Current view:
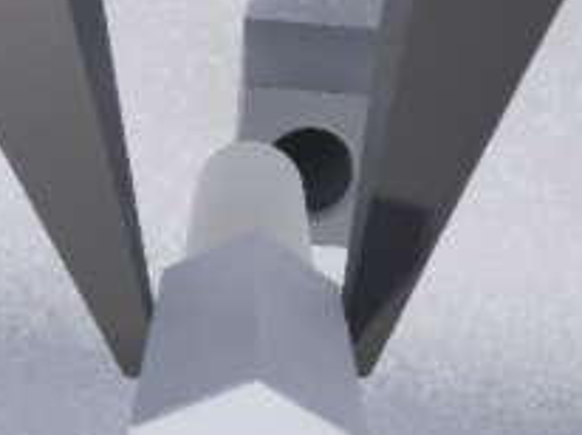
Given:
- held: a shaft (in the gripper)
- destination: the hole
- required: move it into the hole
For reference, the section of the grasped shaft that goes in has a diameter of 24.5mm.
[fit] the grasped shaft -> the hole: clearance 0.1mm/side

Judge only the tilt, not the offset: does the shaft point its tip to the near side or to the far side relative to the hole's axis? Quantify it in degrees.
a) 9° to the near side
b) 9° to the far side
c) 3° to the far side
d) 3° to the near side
c

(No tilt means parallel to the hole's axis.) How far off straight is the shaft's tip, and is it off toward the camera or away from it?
3°, away from the camera

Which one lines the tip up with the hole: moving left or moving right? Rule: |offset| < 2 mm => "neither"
right

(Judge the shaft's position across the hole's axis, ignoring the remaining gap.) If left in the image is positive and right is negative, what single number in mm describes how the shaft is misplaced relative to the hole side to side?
+15.1 mm

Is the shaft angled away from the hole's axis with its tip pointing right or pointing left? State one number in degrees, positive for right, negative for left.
0

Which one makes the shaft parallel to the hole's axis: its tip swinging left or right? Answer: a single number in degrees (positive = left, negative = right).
0

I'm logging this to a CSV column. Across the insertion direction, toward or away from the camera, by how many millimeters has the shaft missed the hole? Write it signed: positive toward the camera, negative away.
12.1

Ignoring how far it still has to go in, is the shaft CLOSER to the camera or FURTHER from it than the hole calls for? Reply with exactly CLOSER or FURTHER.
CLOSER
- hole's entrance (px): (308, 174)
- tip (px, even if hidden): (248, 193)
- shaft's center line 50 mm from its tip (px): (247, 293)
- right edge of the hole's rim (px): (354, 169)
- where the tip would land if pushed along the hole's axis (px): (247, 137)
